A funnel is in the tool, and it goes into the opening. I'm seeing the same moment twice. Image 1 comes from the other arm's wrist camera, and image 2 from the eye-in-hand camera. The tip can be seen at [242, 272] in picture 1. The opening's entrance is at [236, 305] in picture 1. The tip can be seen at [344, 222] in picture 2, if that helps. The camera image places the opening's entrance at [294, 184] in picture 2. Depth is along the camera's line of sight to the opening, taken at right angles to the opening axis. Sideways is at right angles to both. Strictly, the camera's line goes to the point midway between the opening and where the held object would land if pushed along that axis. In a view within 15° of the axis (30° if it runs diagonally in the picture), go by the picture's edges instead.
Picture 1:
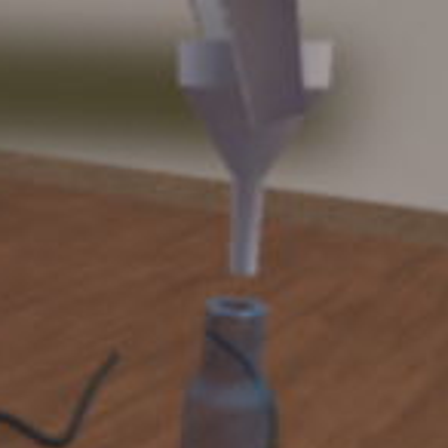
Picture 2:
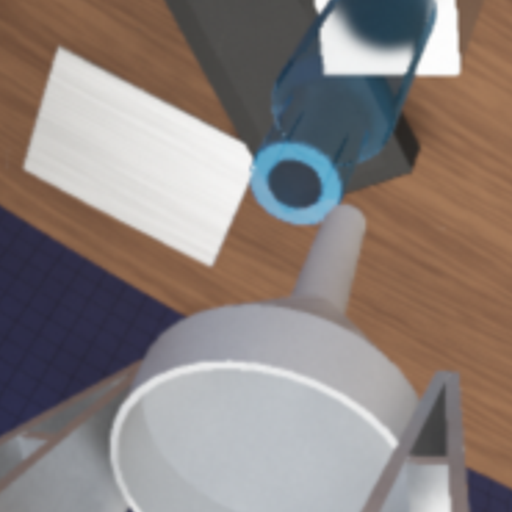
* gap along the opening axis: 6 mm
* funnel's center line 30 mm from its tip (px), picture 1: [249, 153]
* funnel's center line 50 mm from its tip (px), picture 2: [272, 451]
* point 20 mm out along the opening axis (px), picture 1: [243, 227]
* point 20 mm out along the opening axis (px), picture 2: [258, 259]
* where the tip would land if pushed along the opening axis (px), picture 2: [353, 200]

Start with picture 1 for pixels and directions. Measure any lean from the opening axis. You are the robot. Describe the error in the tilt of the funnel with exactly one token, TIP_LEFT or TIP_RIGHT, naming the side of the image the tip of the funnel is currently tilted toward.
TIP_RIGHT

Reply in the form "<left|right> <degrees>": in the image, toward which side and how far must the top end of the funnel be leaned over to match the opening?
right 3
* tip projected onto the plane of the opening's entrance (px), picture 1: [240, 295]

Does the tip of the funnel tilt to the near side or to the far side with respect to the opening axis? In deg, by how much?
near side, 3°

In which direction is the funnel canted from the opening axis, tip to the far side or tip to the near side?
near side

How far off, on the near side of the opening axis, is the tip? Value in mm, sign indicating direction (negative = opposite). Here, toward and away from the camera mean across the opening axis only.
-10

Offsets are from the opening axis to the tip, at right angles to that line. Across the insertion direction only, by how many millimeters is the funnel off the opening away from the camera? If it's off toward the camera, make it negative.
+10 mm

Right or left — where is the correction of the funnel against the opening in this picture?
Left

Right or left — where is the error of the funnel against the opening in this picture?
Right
